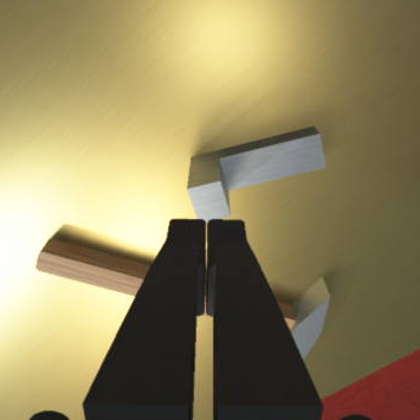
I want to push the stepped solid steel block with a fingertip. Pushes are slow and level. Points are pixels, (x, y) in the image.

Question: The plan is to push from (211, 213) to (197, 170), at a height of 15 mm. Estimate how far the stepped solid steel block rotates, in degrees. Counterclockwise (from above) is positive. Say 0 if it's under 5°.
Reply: -37
